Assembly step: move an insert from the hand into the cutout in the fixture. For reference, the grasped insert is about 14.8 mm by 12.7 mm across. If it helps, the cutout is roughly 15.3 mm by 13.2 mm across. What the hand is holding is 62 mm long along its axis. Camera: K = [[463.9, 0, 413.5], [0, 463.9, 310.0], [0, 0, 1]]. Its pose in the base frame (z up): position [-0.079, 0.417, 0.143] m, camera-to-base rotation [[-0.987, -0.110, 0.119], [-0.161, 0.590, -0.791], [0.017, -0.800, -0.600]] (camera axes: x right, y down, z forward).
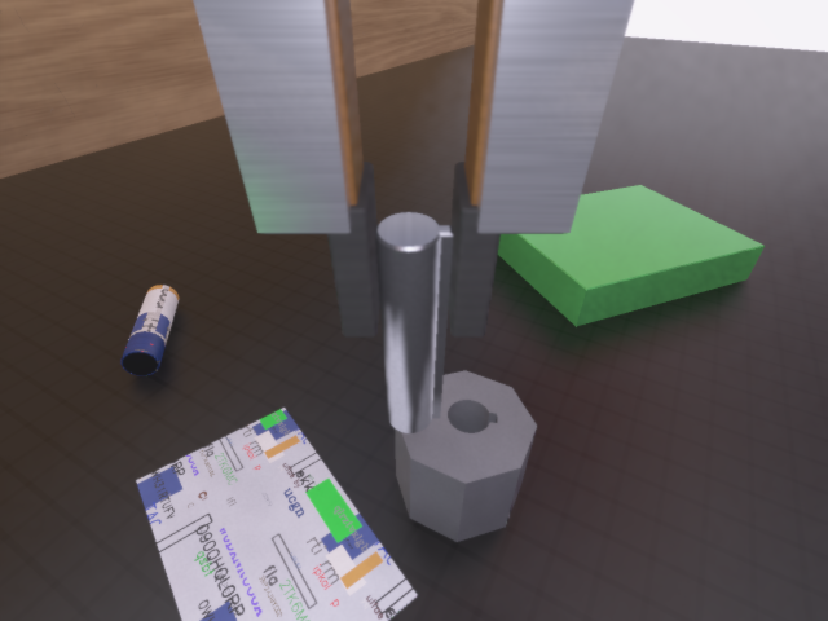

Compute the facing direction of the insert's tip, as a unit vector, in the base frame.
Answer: [0.00, -0.12, -0.99]

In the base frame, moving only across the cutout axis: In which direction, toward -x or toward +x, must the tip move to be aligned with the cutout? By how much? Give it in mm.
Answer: 17 mm -x

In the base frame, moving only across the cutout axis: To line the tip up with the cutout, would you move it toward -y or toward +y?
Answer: -y

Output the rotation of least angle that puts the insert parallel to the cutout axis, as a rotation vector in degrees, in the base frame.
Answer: [7, 0, 0]

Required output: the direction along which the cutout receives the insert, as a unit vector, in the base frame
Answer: [0.00, 0.00, -1.00]

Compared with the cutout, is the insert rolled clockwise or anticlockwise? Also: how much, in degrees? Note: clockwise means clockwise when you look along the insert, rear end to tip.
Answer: 5 deg anticlockwise

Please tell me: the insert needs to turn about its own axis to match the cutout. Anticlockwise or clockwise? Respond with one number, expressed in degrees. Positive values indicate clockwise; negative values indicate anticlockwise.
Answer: 5

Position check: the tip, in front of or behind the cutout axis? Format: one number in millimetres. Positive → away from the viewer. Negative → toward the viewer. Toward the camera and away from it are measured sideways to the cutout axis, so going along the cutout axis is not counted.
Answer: -9

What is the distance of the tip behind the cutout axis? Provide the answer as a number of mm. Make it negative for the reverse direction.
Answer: -9

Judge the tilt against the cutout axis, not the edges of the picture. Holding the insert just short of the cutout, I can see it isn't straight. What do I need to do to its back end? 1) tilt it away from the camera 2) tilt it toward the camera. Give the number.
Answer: 1

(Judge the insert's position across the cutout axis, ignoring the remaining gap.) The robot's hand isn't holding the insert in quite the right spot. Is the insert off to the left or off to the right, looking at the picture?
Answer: It's off to the left.

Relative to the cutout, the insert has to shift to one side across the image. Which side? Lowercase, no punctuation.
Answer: right
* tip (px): (410, 414)
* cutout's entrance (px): (469, 415)
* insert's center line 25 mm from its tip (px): (409, 357)
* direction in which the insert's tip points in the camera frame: [0.00, 0.72, 0.69]
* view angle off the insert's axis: 34 deg
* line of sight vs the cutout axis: 41 deg
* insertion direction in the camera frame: [-0.02, 0.80, 0.60]
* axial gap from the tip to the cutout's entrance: 9 mm
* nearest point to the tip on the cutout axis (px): (471, 395)
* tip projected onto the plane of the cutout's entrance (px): (410, 435)
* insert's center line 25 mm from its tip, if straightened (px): (411, 348)
